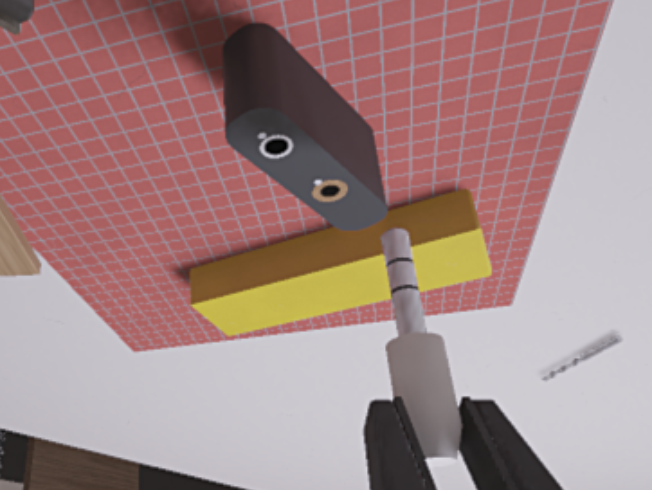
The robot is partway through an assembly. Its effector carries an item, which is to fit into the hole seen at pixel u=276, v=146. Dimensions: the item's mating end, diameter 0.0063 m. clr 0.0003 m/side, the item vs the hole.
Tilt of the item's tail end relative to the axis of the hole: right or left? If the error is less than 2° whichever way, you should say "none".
none
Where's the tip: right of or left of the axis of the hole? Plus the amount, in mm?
26.2 mm right
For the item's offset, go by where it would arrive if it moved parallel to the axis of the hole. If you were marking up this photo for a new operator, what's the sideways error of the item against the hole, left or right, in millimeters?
Right, 26.2 mm
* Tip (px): (393, 233)
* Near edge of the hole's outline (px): (274, 138)
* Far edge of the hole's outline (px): (278, 155)
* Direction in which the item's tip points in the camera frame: [0.00, -0.89, 0.47]
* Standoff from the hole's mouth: 28.1 mm
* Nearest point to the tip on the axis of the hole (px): (283, 233)
